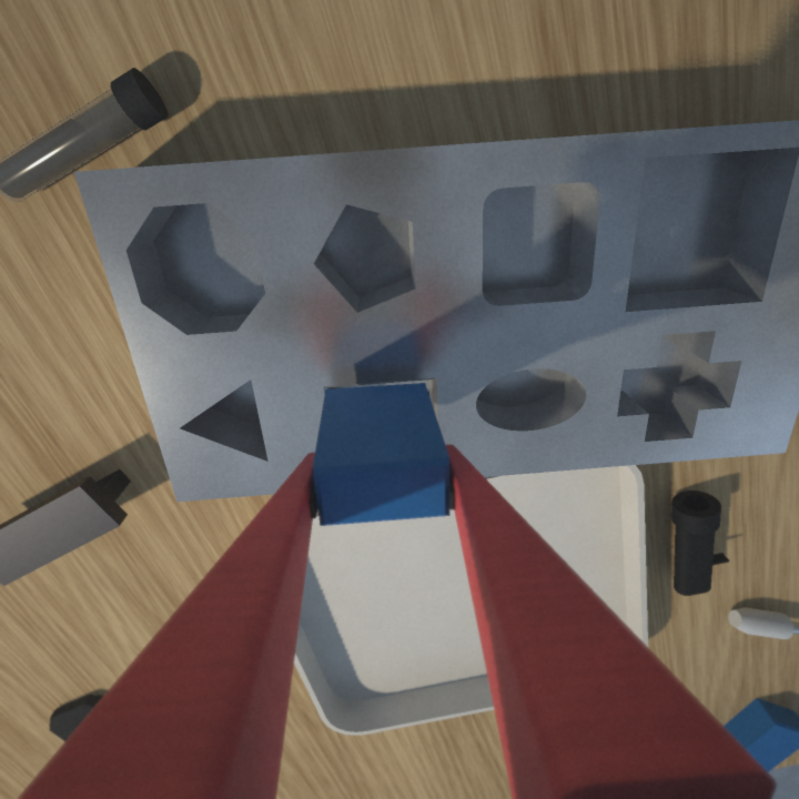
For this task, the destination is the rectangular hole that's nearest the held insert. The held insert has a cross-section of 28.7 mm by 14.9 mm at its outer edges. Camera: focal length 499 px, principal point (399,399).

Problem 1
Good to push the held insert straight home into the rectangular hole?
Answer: No. Move the held insert 1.7 mm right and 5.1 mm farther from the camera. Then guide it straight in.
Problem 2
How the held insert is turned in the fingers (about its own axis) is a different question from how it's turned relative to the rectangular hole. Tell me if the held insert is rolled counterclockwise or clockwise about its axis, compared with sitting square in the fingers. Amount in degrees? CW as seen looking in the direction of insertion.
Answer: 0 degrees
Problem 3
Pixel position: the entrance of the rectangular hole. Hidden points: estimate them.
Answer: (382,412)
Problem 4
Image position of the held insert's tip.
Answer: (377,407)
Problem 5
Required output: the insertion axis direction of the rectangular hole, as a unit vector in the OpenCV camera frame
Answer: [-0.05, -0.42, 0.90]
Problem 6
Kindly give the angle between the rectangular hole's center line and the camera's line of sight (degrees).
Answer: 27
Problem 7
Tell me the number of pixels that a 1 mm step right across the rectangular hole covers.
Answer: 3.2
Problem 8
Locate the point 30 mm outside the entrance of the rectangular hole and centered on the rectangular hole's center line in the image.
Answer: (384,464)
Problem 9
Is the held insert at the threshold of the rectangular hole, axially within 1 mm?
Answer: No
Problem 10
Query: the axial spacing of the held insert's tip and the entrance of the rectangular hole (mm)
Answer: 7.0
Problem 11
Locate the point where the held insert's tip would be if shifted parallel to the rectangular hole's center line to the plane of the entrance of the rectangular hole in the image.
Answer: (376,397)
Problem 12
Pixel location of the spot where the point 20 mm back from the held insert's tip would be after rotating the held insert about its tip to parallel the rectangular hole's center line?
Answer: (377,441)
